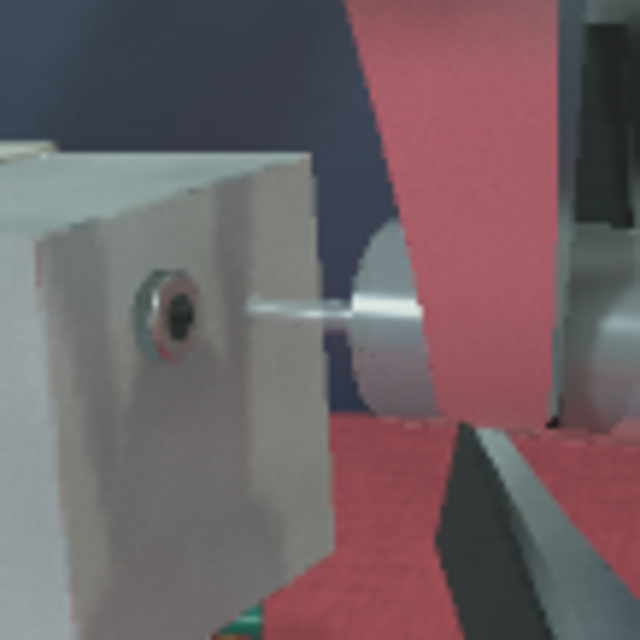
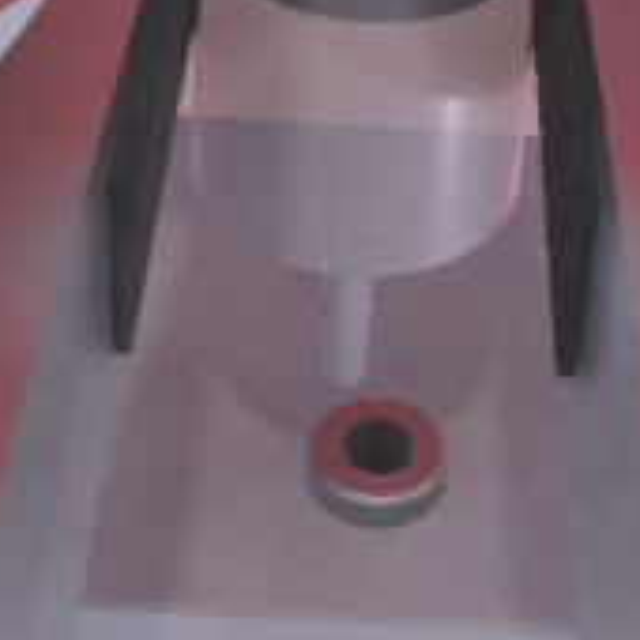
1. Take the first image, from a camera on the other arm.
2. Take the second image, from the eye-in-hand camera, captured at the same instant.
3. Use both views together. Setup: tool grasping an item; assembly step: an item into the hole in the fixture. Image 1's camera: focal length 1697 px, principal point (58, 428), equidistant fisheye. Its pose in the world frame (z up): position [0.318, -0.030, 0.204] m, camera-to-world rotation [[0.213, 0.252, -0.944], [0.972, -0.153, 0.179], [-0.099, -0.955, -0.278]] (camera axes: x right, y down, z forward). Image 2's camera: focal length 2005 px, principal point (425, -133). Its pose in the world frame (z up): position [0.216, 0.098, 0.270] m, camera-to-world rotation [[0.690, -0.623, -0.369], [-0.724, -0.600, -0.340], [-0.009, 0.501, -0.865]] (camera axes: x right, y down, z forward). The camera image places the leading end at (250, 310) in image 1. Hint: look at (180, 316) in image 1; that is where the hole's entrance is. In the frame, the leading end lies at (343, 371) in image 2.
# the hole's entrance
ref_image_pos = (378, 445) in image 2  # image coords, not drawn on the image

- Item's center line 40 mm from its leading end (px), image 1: (573, 333)
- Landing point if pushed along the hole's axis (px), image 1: (193, 306)
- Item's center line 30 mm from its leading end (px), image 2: (364, 39)
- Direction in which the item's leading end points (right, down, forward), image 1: [-0.79, -0.10, 0.61]
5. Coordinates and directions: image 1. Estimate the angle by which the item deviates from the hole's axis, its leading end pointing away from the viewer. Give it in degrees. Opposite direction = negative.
0
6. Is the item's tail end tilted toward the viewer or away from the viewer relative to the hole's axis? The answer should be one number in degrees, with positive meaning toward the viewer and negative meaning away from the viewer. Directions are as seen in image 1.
0
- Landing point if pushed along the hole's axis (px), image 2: (338, 449)
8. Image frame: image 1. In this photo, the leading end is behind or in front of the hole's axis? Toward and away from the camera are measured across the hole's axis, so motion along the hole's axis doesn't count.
Behind
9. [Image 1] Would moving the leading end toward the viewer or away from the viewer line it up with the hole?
Toward
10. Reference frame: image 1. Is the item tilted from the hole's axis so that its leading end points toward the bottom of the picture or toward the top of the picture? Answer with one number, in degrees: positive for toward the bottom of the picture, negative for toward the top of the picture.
0
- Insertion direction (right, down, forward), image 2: [-0.07, 0.86, 0.50]
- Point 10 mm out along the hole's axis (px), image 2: (385, 348)
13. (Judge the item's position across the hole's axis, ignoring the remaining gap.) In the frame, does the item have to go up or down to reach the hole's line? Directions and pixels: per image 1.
It has to go down in the frame.
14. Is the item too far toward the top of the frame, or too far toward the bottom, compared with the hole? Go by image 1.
Too far toward the top
